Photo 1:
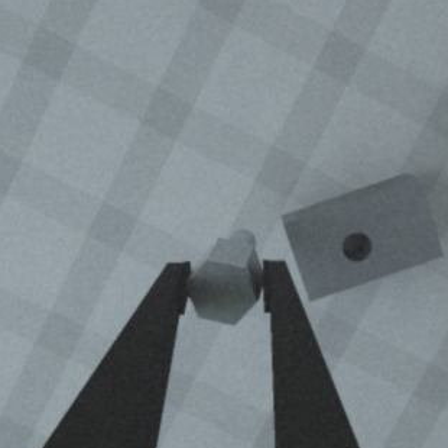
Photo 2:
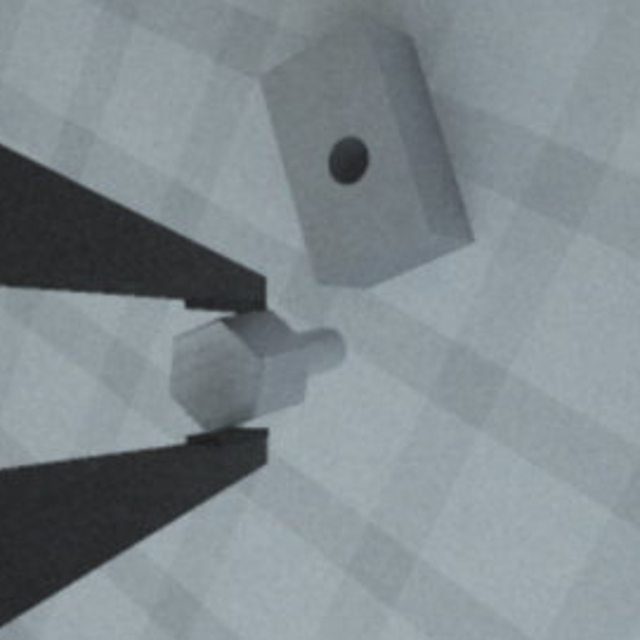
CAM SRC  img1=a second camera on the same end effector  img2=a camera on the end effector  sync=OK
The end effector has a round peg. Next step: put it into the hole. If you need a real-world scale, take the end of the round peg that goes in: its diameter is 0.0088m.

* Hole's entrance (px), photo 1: (357, 247)
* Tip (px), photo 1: (242, 242)
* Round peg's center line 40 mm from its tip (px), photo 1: (221, 291)
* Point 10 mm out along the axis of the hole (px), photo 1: (362, 253)
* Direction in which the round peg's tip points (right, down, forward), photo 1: [0.08, -0.27, 0.96]
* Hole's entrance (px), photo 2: (348, 160)
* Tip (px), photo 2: (326, 349)
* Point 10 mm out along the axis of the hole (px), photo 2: (319, 152)
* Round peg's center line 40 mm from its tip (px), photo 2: (217, 376)
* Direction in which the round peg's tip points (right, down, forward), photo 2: [0.46, -0.11, 0.88]
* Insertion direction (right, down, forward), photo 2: [0.57, 0.00, 0.82]
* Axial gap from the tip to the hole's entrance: 3.6 mm
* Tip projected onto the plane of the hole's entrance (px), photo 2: (336, 349)
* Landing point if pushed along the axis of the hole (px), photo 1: (242, 240)
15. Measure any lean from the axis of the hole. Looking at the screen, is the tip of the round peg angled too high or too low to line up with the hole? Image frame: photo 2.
Too high
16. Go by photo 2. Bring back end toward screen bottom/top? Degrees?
Toward screen top, 5°
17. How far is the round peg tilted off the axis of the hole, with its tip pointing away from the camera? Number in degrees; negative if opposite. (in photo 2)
9
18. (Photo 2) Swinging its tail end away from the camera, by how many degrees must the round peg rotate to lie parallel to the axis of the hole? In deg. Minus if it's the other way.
9
